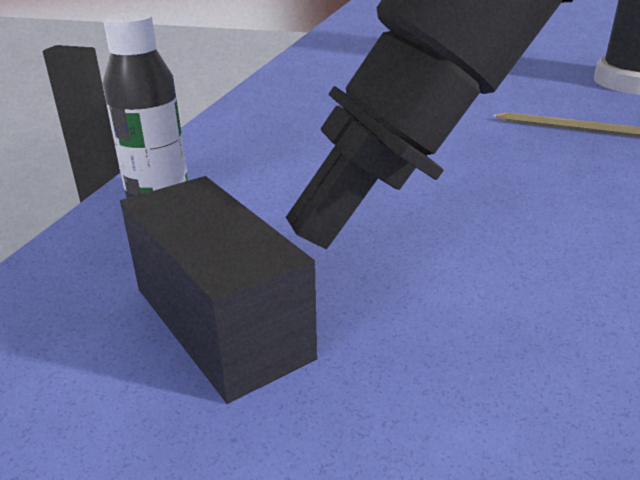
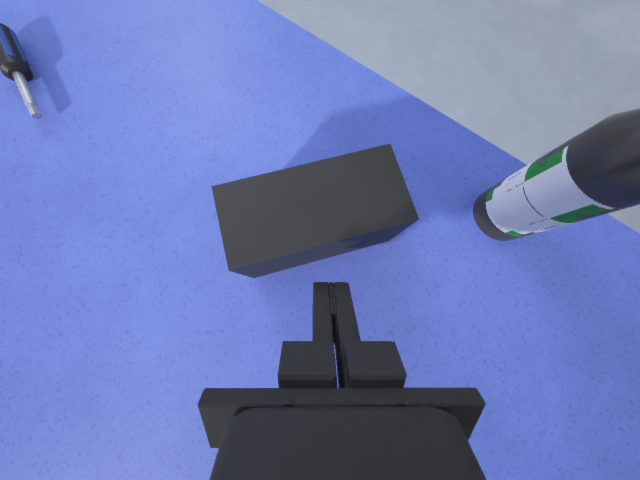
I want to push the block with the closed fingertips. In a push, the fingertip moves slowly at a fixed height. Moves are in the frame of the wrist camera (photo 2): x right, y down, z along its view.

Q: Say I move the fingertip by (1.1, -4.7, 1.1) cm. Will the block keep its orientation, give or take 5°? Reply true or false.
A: false
